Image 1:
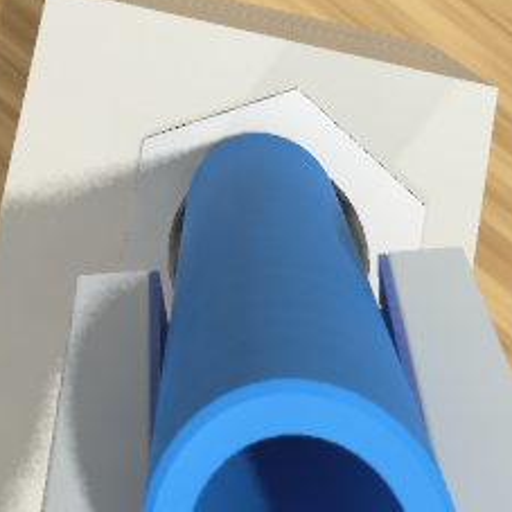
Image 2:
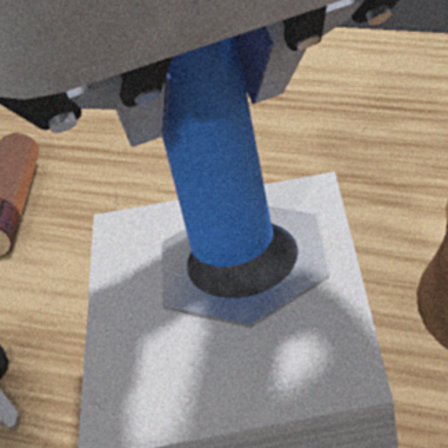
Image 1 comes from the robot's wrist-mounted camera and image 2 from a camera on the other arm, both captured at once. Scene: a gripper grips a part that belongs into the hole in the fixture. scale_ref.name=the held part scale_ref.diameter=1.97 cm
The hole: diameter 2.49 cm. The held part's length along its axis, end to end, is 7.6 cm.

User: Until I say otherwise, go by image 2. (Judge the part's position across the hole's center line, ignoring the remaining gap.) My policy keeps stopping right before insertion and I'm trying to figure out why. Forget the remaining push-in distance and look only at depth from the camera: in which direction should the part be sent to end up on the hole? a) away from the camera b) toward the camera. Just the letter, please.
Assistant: b
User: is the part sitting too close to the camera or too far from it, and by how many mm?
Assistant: too far from the camera, 5.9 mm
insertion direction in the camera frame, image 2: [0.11, 0.80, 0.59]
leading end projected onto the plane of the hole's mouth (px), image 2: (232, 243)
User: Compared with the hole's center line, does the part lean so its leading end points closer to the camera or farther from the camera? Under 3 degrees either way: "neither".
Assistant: neither
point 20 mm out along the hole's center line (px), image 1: (274, 316)
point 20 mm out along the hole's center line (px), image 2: (227, 190)
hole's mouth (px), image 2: (242, 257)
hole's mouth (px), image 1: (267, 259)
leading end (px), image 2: (231, 237)
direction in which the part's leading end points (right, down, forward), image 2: [0.11, 0.80, 0.59]
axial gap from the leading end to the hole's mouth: 1.7 mm
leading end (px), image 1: (262, 213)
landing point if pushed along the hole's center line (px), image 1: (261, 209)
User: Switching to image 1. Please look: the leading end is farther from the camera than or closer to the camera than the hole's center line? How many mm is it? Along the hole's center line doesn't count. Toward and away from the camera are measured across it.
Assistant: closer, 6.0 mm
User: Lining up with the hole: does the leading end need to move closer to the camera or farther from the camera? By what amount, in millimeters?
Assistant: farther, 6.0 mm
